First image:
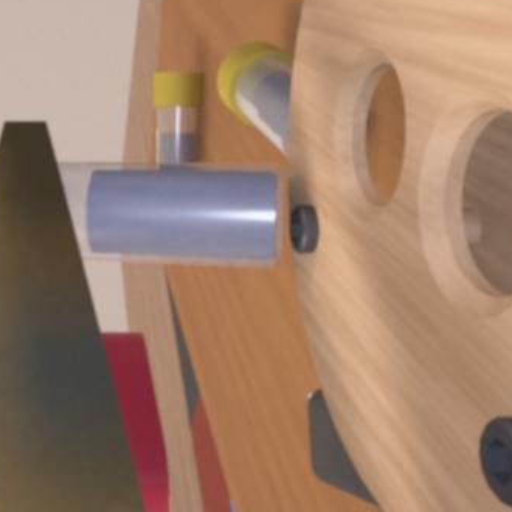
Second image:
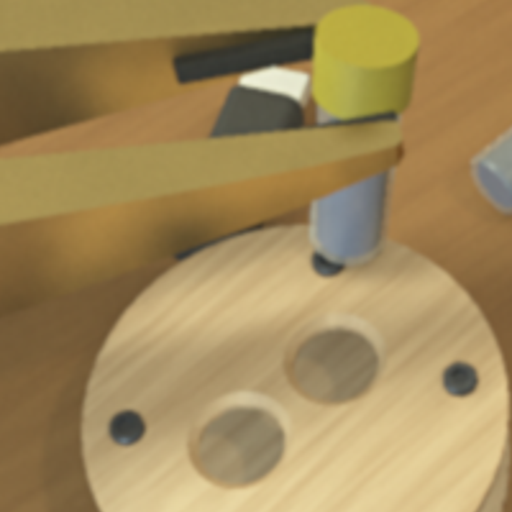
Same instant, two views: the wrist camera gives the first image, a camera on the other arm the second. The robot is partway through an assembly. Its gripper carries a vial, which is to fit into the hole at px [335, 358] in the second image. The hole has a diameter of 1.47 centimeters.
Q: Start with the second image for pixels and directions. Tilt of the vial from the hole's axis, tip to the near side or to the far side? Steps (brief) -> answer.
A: Tip at (347, 240)
30 mm back along its center line: (360, 108)
If it were straight, that would be at (330, 142)
The difference has a component of 32.5 px to the far side
At about 4.99 px/mm, that's 32.5 / 4.99 = 6.5 mm
Its rear end leans asin(6.5 / 30) = 13° that way, so its tip points to the near side
Answer: Near side
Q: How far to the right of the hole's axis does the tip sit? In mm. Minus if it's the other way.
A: 6.1
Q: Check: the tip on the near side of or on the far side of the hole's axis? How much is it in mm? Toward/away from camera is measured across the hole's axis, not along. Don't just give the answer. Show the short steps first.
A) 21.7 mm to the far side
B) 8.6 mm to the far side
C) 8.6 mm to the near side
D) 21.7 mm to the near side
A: The second image: tip at (347, 240), hole at (335, 358)
The first image: tip at (283, 216), hole at (365, 135)
Let g be the gap along the axis, d the offset away from the second image's camera, and s the offset to the right in the second image
s ≈ 6.1 mm
In the second image it looks 19.9 mm out along the axis: 0.47 g + 0.88 d - 0.02 s = 19.9
In the first image it looks 9.5 mm out along the axis: 0.92 g + 0.28 d + 0.26 s = 9.5
Solving: g = 2.0 mm, d = 21.7 mm
Answer: A
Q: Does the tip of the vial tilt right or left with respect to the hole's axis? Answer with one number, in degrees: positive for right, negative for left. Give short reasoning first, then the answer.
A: Tip at (347, 240)
30 mm back along its center line: (360, 108)
If it were straight, that would be at (330, 142)
The difference has a component of 36.9 px right
At about 6.17 px/mm, that's 36.9 / 6.17 = 6.0 mm
Its rear end leans asin(6.0 / 30) = 12° that way, so its tip points left
Answer: -12
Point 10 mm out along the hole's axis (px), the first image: (268, 135)
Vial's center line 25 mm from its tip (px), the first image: (93, 211)
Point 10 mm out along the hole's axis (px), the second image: (329, 330)
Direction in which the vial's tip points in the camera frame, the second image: [-0.11, 0.71, 0.69]
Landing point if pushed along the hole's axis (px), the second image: (349, 246)
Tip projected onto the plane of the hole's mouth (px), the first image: (298, 216)
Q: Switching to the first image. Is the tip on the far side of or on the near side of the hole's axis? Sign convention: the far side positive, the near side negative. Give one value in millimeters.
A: 20.6
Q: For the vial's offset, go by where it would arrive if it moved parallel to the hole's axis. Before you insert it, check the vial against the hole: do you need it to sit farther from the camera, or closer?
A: Closer
